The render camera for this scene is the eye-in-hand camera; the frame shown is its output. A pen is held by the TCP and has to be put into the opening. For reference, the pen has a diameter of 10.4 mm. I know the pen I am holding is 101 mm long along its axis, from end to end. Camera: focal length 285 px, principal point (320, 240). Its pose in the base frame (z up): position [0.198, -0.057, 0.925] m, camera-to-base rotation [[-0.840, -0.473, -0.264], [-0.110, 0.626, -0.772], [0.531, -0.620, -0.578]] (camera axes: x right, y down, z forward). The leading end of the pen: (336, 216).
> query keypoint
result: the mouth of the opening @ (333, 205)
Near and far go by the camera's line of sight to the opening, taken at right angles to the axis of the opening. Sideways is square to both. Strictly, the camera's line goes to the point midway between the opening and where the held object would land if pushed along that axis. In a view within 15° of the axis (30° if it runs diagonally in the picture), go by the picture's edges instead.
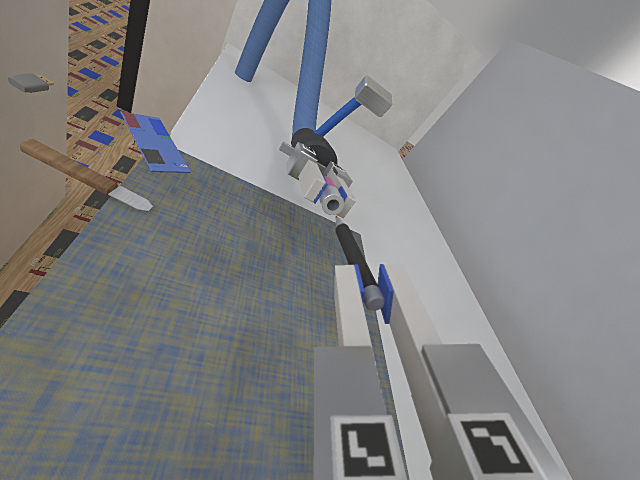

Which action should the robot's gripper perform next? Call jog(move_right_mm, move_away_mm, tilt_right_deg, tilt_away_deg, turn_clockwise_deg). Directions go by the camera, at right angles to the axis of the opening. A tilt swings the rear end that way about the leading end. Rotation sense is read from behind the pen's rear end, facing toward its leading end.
jog(1.5, 1.0, 0, 0, 0)

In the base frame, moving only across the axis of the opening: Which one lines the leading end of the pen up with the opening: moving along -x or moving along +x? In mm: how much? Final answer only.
1.7 mm -x

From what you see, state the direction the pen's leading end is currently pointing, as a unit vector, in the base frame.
[0.15, -0.96, -0.25]

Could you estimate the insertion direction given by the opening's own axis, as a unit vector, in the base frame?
[0.14, -0.96, -0.25]

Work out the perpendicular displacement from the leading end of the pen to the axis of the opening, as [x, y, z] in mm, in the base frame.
[-1.7, -0.4, 0.6]

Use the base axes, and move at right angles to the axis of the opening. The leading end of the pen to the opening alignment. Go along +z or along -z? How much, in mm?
0.6 mm +z
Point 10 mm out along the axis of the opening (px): (335, 210)
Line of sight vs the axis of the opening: 27°
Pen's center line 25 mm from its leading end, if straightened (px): (342, 231)
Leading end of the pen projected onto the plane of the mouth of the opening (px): (331, 204)
